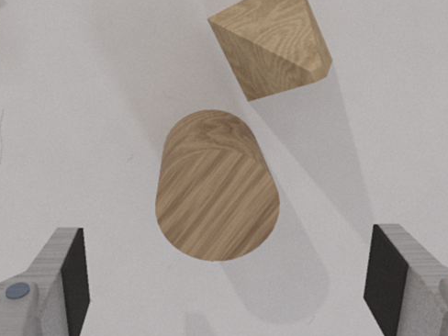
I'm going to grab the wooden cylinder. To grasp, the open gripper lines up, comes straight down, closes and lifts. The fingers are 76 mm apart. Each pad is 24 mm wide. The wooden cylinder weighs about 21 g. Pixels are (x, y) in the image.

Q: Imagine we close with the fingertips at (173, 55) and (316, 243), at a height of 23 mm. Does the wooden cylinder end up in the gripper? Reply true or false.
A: true
